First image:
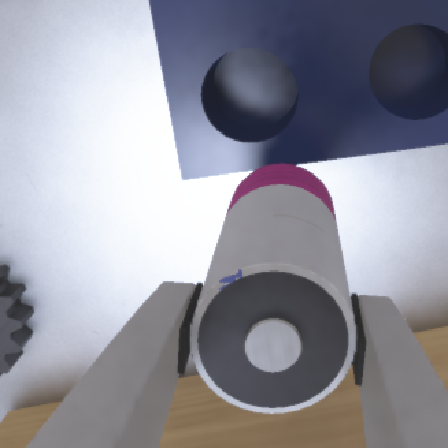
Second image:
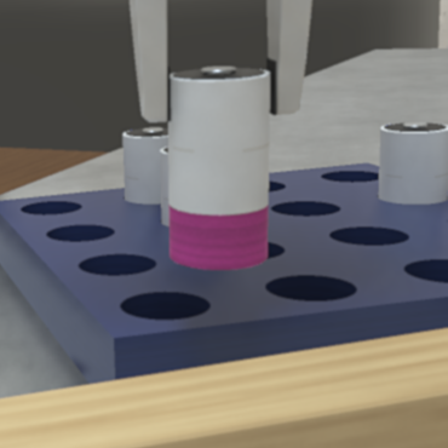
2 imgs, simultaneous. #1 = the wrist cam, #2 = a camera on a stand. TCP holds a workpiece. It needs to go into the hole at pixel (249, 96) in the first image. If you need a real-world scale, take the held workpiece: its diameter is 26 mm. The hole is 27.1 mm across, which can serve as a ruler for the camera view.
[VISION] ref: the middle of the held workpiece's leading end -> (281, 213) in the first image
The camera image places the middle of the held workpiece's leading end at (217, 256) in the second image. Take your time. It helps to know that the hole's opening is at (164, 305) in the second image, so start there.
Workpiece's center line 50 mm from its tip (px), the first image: (273, 341)
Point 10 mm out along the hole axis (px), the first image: (245, 102)
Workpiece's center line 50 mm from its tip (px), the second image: (218, 73)
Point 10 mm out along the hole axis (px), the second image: (164, 273)
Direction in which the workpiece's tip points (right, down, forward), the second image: [0.06, 0.97, 0.25]
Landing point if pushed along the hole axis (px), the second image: (218, 331)
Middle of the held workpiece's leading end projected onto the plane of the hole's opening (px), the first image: (284, 184)

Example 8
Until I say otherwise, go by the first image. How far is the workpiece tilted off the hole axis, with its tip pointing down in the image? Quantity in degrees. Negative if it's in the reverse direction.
-1.0

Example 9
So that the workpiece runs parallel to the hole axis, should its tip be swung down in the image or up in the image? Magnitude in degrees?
Down, 1.0°

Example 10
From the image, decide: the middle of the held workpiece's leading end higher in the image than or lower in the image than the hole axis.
Lower

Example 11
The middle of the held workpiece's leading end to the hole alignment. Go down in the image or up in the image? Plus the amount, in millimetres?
Up, 26 mm

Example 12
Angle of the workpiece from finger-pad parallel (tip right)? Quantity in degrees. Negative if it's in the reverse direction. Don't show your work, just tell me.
-0.6
